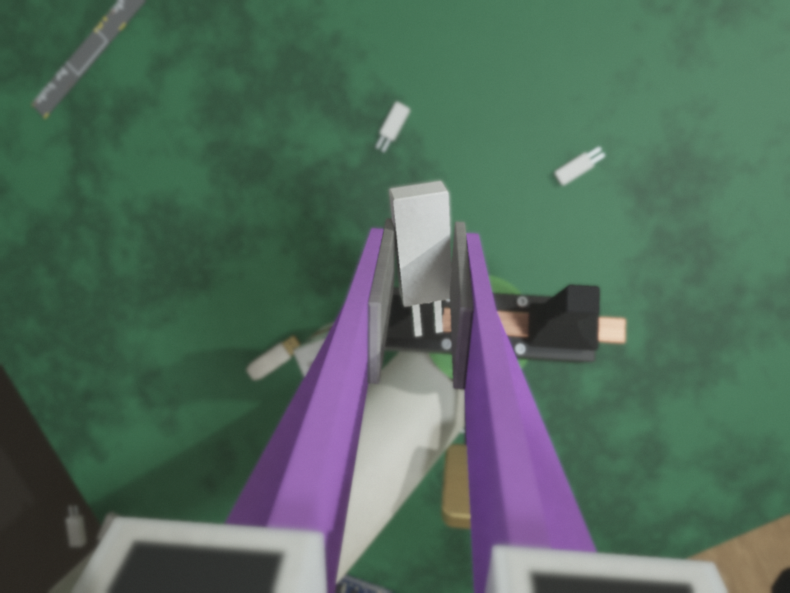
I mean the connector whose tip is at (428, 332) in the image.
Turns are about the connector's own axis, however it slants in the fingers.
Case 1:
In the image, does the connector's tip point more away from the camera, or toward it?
Away
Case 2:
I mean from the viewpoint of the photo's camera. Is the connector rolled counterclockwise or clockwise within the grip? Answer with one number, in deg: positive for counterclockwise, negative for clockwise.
13
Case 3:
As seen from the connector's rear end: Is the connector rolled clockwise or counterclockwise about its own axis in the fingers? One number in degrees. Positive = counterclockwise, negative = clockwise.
13
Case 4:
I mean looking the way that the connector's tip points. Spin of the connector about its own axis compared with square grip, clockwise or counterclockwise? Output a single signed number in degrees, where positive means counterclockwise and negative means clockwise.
13
